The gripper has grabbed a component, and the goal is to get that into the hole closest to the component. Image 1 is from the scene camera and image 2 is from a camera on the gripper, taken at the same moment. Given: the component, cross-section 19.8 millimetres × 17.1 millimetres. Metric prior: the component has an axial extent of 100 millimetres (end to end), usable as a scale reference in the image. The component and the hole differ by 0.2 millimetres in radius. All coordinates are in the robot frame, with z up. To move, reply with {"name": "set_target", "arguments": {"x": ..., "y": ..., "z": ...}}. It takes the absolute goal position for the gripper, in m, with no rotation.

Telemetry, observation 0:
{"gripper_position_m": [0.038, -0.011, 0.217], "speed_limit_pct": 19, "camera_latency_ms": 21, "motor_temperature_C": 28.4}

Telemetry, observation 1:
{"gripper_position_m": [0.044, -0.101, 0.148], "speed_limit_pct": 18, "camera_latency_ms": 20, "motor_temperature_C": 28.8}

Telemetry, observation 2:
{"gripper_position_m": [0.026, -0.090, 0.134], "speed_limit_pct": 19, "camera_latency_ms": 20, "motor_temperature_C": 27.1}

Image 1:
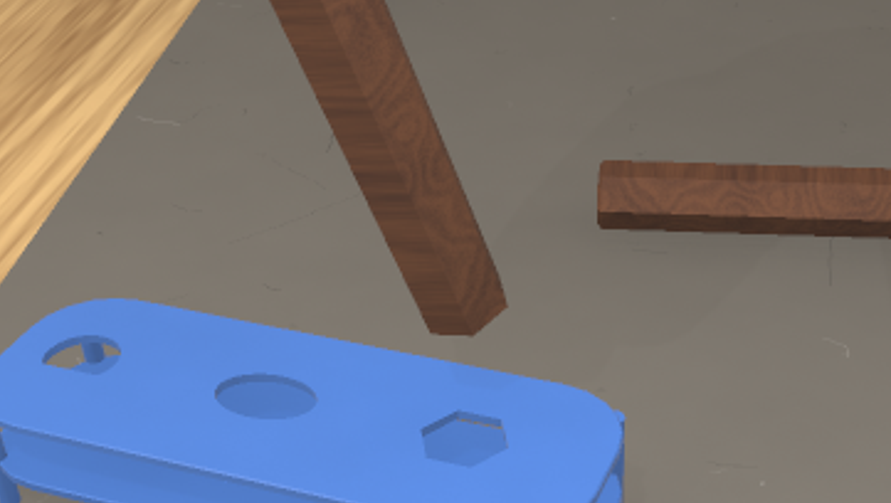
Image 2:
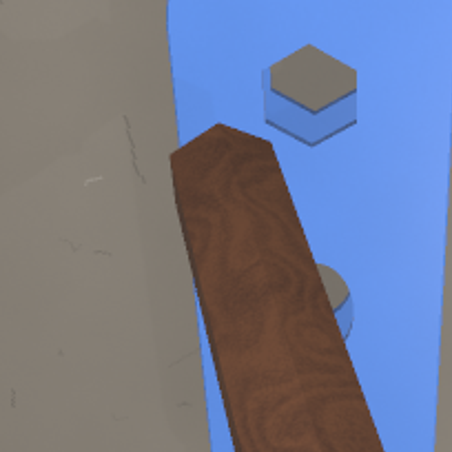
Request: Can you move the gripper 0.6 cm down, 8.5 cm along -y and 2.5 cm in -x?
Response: {"name": "set_target", "arguments": {"x": 0.001, "y": -0.175, "z": 0.128}}
